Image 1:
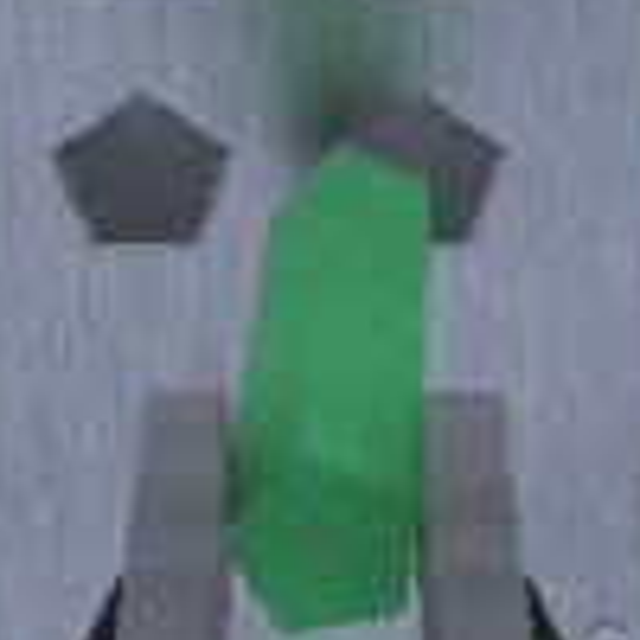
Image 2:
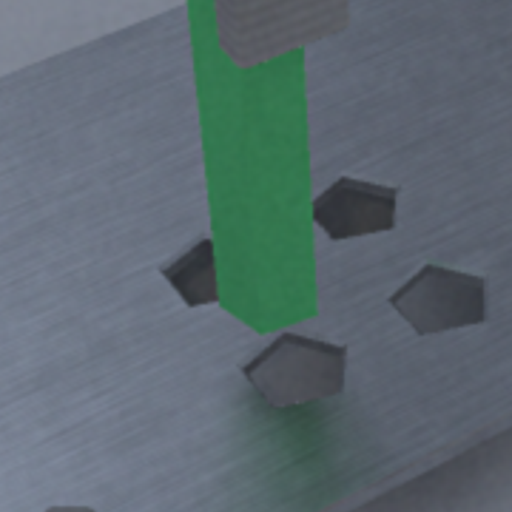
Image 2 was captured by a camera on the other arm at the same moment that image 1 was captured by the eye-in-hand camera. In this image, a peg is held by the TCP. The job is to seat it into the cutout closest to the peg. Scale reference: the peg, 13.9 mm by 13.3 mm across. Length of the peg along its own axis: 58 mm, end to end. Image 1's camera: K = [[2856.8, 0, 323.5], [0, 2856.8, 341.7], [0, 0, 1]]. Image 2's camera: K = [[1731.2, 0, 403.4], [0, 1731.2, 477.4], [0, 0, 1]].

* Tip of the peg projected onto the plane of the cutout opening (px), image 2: (276, 343)
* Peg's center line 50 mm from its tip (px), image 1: (329, 495)
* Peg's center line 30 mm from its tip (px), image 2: (257, 122)
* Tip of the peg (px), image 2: (271, 300)
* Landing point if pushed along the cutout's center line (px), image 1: (354, 181)
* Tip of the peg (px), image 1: (355, 223)
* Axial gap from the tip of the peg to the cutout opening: 9 mm

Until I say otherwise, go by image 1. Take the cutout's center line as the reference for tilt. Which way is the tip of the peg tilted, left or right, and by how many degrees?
Right, 2 degrees

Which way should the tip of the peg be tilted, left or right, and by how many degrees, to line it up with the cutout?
Left, 2 degrees
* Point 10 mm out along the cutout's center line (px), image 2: (291, 316)
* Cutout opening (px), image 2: (296, 366)
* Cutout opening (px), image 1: (416, 180)

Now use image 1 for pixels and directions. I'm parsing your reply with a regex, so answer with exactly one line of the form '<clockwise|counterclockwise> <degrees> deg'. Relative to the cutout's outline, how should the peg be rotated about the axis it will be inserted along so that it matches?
clockwise 13 deg
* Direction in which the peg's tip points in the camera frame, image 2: [0.00, 0.68, 0.73]
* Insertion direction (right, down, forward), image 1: [0.00, -0.46, 0.89]
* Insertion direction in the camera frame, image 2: [0.02, 0.63, 0.78]

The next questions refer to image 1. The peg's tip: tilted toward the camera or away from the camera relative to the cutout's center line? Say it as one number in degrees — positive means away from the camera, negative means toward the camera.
3

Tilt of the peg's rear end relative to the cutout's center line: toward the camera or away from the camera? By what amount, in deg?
Toward, 3 degrees

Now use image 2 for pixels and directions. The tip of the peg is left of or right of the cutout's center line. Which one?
Left

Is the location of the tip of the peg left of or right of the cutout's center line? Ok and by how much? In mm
Left, 2 mm
